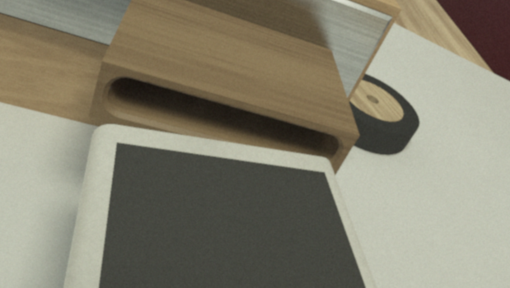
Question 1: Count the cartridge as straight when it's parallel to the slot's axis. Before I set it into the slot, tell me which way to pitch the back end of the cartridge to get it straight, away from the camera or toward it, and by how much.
Toward the camera by 2.4°
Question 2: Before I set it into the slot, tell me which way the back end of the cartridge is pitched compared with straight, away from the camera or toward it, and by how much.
Away from the camera by 2.4°
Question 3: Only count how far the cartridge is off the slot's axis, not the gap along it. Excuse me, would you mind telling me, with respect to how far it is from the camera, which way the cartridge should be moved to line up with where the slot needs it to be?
Nearer the camera
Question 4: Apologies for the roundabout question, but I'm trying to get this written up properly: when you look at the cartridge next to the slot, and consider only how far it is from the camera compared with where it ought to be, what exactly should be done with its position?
Move it closer to the camera
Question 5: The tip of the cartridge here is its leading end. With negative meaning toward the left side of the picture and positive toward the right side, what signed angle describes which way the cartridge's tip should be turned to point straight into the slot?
+6.9°
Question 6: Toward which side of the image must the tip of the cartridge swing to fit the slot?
Right
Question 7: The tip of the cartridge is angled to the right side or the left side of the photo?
It is angled to the left side.
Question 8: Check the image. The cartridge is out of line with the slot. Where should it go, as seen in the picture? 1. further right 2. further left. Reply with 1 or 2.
1
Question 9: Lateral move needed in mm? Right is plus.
1.6 mm
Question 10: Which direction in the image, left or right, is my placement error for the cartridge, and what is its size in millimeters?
Left, 1.6 mm
